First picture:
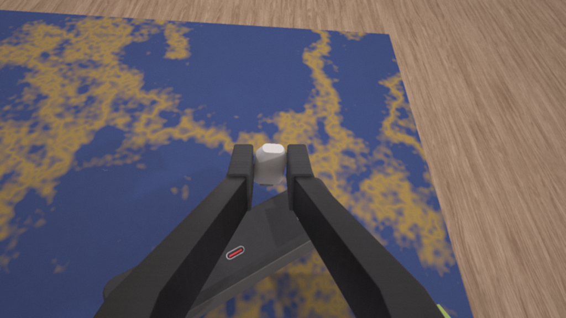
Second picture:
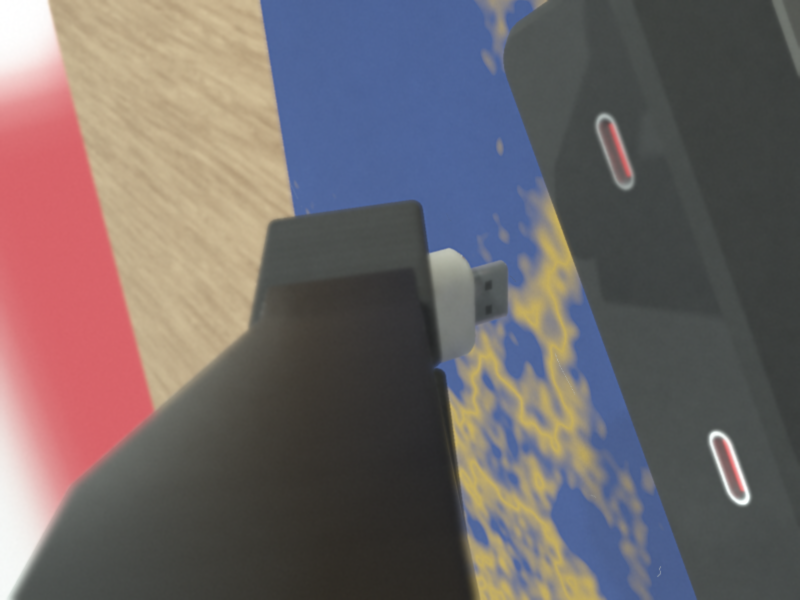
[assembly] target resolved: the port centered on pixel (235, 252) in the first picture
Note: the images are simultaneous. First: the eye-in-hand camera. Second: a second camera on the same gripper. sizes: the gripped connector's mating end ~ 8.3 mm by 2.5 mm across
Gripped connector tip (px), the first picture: [266, 184]
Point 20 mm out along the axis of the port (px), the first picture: [231, 242]
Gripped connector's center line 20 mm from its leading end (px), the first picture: [269, 164]
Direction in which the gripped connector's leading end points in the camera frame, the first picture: [-0.13, 0.55, 0.82]
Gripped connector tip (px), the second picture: [504, 288]
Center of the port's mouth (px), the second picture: [729, 467]
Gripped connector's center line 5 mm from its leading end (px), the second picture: [472, 297]
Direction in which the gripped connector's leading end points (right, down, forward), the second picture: [0.87, -0.25, 0.41]
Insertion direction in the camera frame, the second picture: [0.85, -0.33, 0.42]
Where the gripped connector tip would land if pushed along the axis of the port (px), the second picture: [549, 269]
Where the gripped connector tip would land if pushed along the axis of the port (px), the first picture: [265, 190]

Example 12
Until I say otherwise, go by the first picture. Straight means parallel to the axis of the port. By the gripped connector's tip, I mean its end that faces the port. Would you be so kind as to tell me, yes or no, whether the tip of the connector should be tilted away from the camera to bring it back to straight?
Yes

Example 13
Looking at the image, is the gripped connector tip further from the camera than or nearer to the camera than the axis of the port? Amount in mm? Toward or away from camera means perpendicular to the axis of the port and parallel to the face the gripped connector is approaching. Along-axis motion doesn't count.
31.5 mm further

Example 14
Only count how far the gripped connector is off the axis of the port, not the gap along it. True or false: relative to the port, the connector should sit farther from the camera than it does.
False

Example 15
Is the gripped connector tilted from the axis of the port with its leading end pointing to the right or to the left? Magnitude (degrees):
5° left

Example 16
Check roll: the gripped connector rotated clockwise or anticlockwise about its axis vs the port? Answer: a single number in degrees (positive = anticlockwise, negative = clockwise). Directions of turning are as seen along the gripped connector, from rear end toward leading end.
-29

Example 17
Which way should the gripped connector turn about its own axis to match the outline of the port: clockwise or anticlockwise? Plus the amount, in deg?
29° anticlockwise
